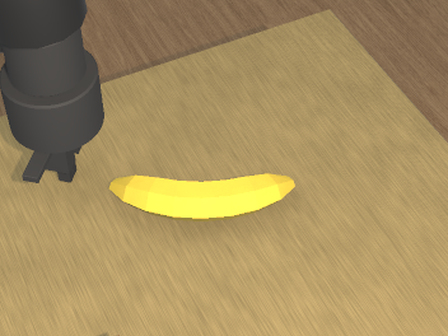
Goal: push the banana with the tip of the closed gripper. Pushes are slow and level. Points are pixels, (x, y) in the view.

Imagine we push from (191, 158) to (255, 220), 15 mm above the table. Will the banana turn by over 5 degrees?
Yes.
